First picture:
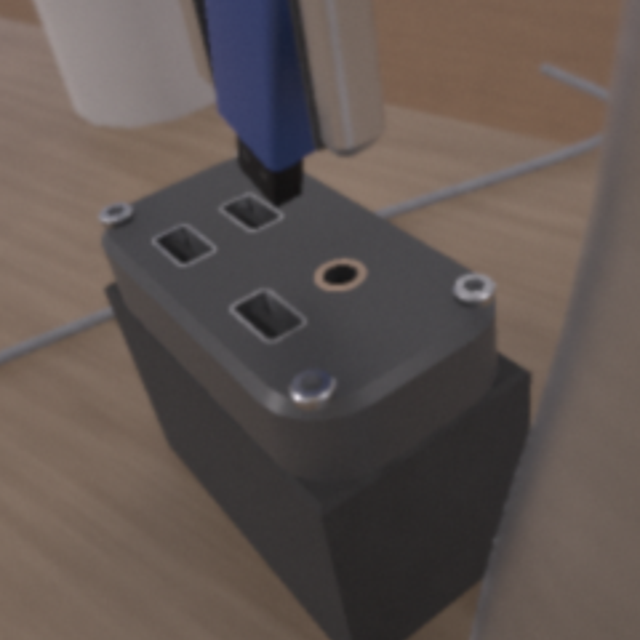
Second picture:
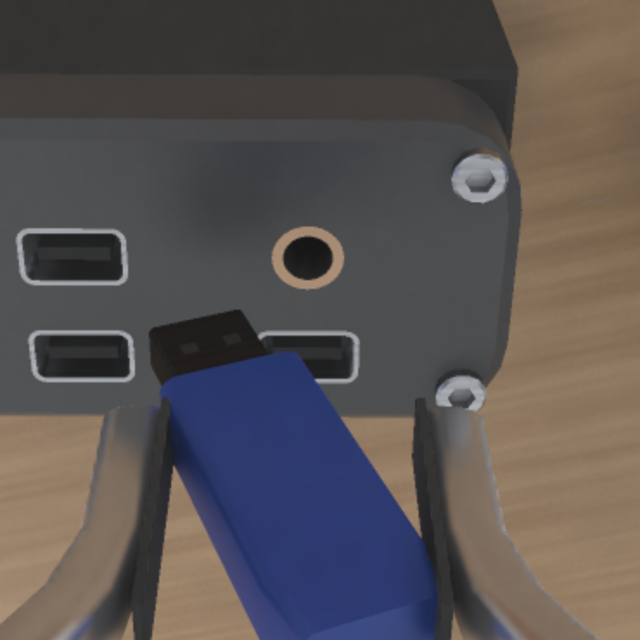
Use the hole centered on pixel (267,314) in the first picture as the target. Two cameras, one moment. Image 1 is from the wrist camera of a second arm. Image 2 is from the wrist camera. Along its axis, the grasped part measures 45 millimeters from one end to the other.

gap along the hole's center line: 13.0 mm
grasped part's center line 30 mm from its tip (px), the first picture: (264, 13)
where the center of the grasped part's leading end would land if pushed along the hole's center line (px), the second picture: (203, 275)
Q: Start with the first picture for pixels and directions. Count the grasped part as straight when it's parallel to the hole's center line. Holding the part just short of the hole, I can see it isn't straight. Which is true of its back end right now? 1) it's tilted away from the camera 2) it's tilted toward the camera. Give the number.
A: 2
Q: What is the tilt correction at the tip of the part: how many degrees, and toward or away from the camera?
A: 21.5° toward the camera
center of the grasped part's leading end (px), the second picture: (196, 337)
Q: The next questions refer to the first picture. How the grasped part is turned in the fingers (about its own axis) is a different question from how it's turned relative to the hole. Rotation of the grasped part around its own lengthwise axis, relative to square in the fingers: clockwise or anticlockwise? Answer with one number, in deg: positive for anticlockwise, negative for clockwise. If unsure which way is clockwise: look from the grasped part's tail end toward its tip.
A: -0.7
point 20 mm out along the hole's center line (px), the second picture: (308, 462)
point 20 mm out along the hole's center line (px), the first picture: (238, 197)
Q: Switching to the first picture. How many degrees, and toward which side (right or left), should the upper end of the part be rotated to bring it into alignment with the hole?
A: 6.3° to the left
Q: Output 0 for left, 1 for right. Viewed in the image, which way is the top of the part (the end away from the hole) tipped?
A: 1
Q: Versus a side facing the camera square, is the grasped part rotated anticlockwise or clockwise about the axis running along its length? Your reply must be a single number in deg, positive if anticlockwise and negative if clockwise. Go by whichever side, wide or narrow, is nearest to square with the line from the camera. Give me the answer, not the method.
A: 33.4
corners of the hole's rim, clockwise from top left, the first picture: (231, 307), (265, 289), (305, 322), (270, 342)
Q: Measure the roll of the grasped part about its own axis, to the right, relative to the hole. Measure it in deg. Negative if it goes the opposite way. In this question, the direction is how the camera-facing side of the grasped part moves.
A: 0.0
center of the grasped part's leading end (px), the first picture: (270, 180)
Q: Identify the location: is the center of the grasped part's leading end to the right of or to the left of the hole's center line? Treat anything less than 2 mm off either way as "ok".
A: right
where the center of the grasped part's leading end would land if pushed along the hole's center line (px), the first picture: (285, 251)
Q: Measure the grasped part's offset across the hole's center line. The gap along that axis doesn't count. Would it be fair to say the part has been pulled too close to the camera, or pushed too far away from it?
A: pushed
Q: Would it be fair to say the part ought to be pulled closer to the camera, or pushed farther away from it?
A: pulled
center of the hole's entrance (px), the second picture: (306, 357)
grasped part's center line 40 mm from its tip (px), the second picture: (349, 604)
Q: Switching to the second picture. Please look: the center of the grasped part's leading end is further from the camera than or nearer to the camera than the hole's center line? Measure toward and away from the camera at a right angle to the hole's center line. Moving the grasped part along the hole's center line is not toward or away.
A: nearer
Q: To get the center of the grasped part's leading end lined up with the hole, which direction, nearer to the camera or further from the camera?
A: further
